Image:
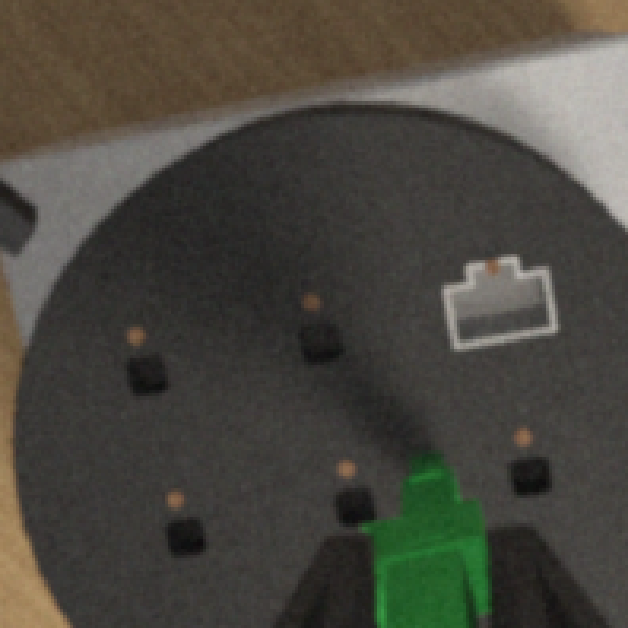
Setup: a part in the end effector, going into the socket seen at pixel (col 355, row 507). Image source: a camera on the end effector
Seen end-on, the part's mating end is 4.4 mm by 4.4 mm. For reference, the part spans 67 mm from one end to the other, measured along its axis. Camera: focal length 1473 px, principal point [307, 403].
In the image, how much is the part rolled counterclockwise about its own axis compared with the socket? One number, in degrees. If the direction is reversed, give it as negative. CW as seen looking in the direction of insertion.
3.7

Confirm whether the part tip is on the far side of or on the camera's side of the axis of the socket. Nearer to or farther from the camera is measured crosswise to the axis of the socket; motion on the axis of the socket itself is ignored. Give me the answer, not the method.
camera's side

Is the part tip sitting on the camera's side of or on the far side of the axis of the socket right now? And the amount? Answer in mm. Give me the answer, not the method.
6 mm to the camera's side

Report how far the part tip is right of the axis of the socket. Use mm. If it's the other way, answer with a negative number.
9

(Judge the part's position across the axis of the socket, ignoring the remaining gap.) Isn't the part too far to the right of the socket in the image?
Yes

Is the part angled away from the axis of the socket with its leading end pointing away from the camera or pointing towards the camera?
away

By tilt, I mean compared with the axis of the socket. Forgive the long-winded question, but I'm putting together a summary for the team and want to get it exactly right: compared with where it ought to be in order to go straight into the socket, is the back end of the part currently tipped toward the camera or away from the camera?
Toward
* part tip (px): [429, 469]
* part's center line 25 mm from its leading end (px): [431, 527]
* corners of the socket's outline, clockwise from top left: [332, 493], [370, 486], [377, 522], [340, 528]
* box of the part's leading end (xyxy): [408, 449, 450, 488]
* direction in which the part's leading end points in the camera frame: [0.07, -0.22, 0.97]
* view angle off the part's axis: 15.3°
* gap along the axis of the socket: 0 mm
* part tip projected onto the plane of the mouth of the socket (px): [429, 468]
